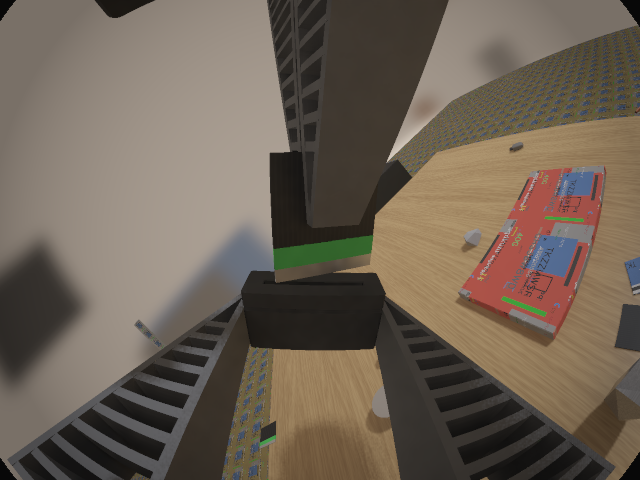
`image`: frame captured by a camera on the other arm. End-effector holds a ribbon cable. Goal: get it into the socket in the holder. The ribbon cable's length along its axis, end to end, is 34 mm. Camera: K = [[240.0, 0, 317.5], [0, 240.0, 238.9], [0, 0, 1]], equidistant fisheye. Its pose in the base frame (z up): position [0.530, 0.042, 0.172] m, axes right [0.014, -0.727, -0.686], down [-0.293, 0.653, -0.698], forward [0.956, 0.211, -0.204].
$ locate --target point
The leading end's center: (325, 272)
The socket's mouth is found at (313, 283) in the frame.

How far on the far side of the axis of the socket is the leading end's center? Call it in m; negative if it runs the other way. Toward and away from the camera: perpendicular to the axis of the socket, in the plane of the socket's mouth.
-0.0019

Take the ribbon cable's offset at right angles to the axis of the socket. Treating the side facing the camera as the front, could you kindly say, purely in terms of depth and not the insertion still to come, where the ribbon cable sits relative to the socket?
In front of it

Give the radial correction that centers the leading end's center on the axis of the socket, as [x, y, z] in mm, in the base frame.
[1.9, 2.4, 2.6]

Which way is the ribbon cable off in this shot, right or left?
It's off to the right.

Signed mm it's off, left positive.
-3.5 mm

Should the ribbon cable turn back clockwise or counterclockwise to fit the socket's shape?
clockwise

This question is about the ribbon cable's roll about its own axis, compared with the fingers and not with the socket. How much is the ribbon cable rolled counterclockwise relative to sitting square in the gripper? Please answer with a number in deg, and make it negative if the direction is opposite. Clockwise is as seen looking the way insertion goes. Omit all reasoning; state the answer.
0

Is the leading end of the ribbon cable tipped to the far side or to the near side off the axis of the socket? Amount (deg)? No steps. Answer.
Far side, 3°

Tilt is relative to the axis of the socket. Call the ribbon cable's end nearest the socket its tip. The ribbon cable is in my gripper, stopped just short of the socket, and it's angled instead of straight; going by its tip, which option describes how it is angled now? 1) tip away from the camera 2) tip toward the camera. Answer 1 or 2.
1

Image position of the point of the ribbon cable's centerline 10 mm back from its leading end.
(327, 241)

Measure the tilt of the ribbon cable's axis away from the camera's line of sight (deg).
59°

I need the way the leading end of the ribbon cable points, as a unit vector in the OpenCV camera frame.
[-0.02, 0.92, 0.39]

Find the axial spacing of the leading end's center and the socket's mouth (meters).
0.0047 m

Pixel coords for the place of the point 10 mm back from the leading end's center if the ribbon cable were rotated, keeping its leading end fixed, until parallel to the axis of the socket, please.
(327, 240)

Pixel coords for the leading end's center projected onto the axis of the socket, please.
(313, 269)

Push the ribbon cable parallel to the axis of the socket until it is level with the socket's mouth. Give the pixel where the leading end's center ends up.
(325, 286)
